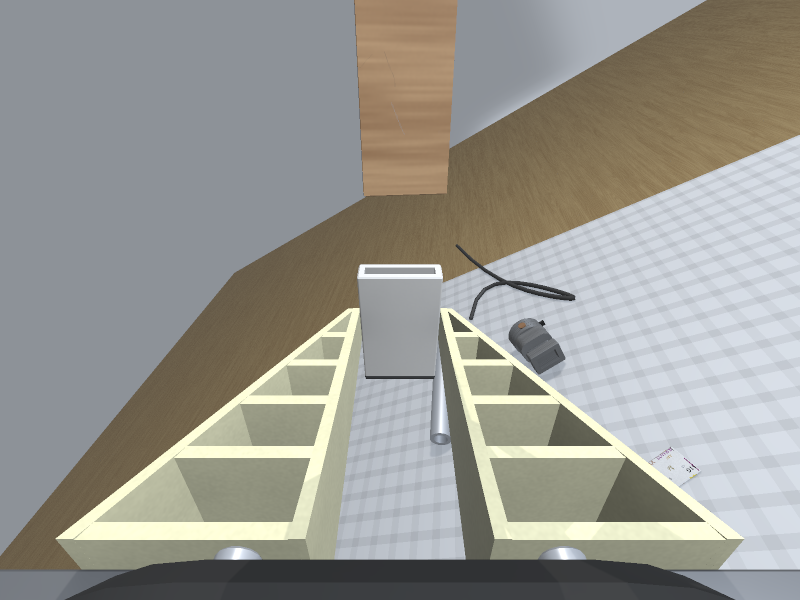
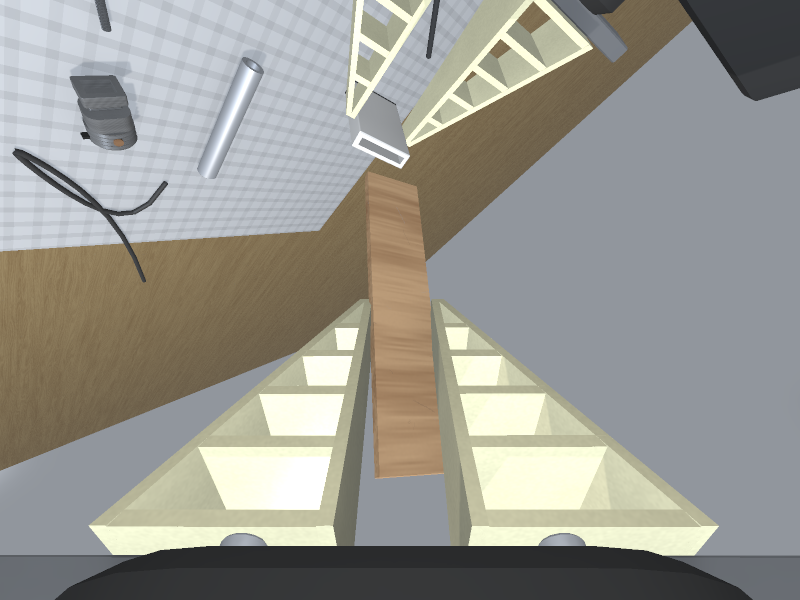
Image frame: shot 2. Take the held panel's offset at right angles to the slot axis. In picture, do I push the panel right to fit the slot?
No
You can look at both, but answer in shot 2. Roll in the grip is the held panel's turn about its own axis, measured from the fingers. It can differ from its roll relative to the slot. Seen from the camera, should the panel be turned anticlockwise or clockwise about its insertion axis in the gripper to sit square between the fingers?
Anticlockwise
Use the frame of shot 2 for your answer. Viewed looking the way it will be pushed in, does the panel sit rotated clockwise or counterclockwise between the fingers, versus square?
clockwise
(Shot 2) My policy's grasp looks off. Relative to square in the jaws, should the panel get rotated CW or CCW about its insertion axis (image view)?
CCW
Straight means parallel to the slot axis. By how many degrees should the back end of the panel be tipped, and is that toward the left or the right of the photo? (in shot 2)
6°, toward the right.
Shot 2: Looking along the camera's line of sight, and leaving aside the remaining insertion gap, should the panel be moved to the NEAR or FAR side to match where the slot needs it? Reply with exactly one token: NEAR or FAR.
FAR
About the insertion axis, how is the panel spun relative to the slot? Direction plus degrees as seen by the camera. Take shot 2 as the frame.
CCW 8°
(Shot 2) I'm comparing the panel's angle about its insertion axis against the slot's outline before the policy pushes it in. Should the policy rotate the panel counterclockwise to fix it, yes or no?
No.
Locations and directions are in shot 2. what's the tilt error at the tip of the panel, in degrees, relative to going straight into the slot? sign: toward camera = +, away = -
+7°
